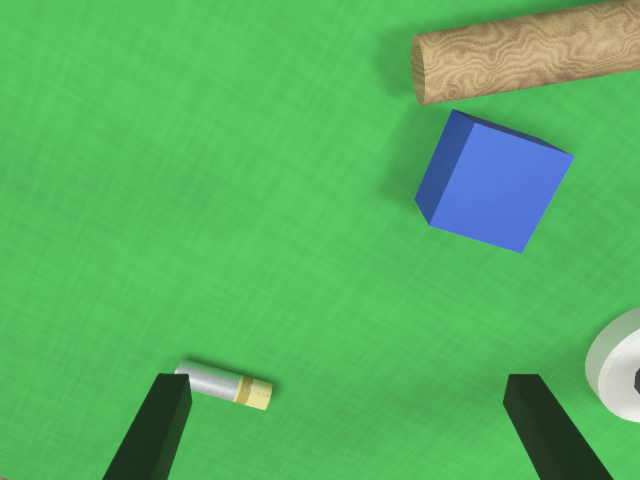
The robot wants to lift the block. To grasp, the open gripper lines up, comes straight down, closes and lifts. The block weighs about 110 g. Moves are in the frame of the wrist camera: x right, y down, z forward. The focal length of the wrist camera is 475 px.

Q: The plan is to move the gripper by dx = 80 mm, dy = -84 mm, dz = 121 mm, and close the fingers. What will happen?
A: It's held firmly, and lifts cleanly.
